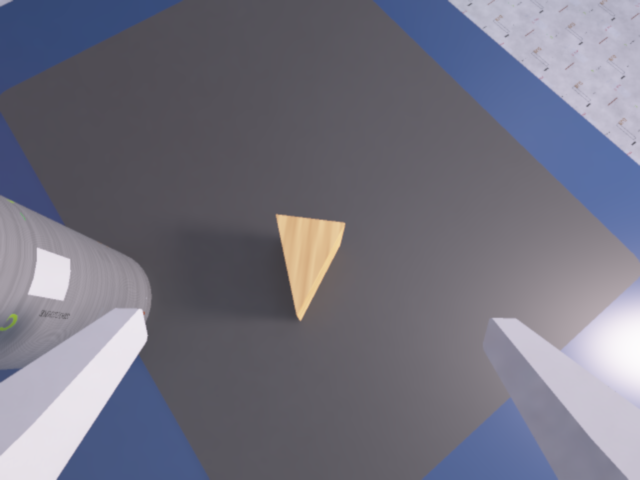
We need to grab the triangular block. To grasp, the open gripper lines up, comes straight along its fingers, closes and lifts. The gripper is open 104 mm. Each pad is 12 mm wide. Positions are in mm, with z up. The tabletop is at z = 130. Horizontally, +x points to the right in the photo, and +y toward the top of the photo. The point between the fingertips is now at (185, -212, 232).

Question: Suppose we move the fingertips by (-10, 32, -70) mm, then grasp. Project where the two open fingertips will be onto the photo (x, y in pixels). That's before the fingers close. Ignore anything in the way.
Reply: (197, 267) and (395, 272)

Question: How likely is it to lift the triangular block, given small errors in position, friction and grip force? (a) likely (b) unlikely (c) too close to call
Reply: a
